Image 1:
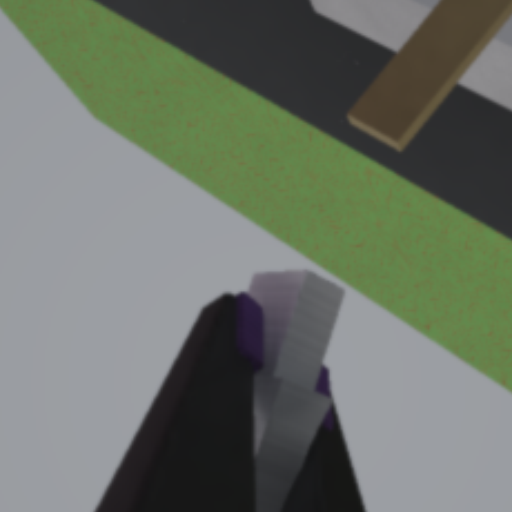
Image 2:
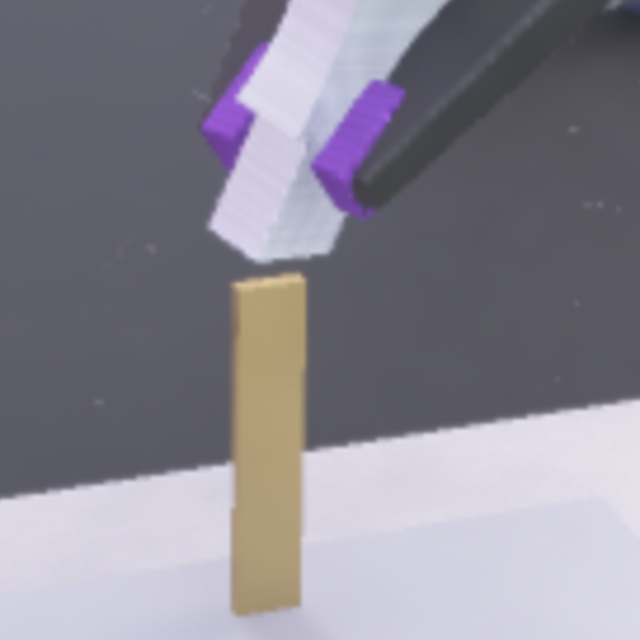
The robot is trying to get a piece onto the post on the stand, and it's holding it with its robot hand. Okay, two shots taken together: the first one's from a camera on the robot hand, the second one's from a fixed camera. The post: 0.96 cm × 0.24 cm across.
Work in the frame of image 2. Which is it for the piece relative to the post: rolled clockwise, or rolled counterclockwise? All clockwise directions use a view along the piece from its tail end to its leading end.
counterclockwise
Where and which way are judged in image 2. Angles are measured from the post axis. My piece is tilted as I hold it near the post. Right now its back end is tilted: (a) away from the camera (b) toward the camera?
a
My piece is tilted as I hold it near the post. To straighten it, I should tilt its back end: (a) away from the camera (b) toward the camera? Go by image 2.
b
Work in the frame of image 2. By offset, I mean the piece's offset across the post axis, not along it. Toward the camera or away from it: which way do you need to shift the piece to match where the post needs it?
Away
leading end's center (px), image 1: (298, 280)
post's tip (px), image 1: (373, 132)
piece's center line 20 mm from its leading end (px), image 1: (263, 391)
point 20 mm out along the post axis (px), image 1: (286, 239)
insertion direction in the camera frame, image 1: [0.63, -0.78, 0.06]
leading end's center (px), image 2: (268, 241)
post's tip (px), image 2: (269, 281)
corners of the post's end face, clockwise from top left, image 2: (233, 283), (299, 273), (305, 280), (239, 290)
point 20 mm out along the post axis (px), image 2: (271, 147)
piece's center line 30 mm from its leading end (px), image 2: (357, 37)
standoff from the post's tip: 19 mm
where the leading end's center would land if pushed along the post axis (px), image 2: (267, 374)
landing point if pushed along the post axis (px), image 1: (368, 194)
